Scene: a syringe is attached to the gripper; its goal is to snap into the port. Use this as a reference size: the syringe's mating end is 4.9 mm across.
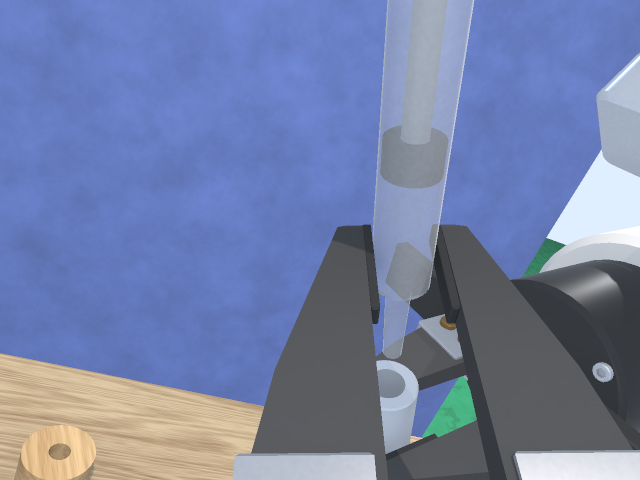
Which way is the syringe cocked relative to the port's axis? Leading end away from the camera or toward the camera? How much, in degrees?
away, 1°
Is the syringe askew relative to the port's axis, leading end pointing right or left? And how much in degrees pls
0°
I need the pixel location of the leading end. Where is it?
(392, 351)
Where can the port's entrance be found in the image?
(387, 383)
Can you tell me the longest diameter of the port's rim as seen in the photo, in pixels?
36 px
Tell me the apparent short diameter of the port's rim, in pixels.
29 px
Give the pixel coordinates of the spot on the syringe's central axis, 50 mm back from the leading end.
(416, 130)
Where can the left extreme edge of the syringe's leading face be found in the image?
(382, 350)
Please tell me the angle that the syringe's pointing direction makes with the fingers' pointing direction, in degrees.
99°
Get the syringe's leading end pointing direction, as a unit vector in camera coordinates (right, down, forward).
[0.01, 0.80, 0.59]
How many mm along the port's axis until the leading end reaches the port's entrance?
10.3 mm
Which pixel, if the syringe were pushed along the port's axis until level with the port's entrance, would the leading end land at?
(388, 383)
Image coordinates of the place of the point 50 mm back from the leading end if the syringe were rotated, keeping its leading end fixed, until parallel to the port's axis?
(417, 129)
